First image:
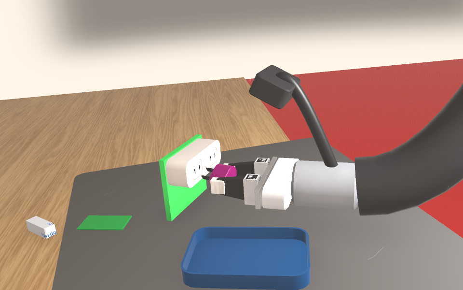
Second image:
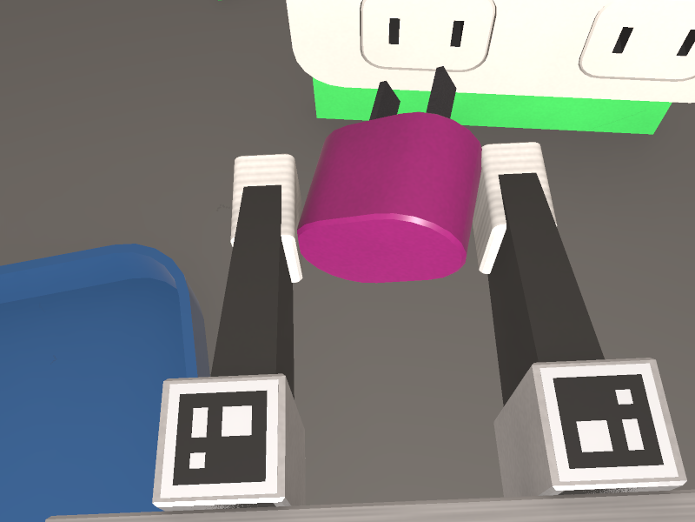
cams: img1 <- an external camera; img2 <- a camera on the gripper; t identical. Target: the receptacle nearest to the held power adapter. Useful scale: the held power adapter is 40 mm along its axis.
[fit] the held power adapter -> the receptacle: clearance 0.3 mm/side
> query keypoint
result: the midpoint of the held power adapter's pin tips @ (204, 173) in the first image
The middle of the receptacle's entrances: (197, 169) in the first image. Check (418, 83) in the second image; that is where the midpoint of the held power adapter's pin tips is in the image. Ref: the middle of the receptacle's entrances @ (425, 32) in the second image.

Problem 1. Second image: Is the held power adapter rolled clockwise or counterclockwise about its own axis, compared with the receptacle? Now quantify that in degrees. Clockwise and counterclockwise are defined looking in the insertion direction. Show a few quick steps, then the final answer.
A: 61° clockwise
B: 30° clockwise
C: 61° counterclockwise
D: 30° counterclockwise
Across its tip, its midline runs from (387, 91) to (450, 75)
Matched to the receptacle, that would run from (383, 78) to (453, 89)
So it's rolled about 30° counterclockwise
=> D
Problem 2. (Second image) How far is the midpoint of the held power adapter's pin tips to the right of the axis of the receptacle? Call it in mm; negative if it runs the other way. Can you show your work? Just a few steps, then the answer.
Tip at (418, 83), receptacle at (425, 32)
Gap along the axis ≈ 10.4 mm
Pushed straight in, it lands at (419, 45)
Its miss has a component of 5.0 px left
Scale that way ≈ 4.9 px/mm
Offset = 5.0 / 4.9 = 1.0 mm
=> -1.0
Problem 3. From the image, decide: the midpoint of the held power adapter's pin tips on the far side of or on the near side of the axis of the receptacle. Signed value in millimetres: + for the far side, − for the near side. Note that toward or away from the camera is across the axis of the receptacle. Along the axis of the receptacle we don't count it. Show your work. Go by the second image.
The second image: tip at (418, 83), receptacle at (425, 32)
The first image: tip at (204, 173), receptacle at (197, 169)
Let g be the gap along the axis, d the offset away from the second image's camera, and s the offset to the right in the second image
s ≈ -1.0 mm
In the second image it looks 9.7 mm out along the axis: 0.69 g + 0.72 d = 9.7
In the first image it looks 3.5 mm across the axis (down is positive): 0.88 d - 0.47 s = 3.5
Solving: g = 10.5 mm, d = 3.4 mm
=> 3.4
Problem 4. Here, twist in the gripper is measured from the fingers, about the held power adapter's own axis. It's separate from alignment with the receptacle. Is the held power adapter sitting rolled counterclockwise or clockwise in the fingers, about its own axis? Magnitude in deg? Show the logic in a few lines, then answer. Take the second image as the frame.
Across its tip, its midline runs from (387, 91) to (450, 75)
Square in the fingers, that would run from (383, 78) to (453, 89)
So it's rolled about 30° counterclockwise
=> 30° counterclockwise
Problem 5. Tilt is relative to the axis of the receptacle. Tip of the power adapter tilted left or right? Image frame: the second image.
Right
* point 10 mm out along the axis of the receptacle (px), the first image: (204, 170)
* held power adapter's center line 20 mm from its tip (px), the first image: (217, 175)
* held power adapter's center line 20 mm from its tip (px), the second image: (398, 163)
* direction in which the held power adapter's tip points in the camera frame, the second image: [0.23, -0.86, 0.45]
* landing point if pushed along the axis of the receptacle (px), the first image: (197, 172)
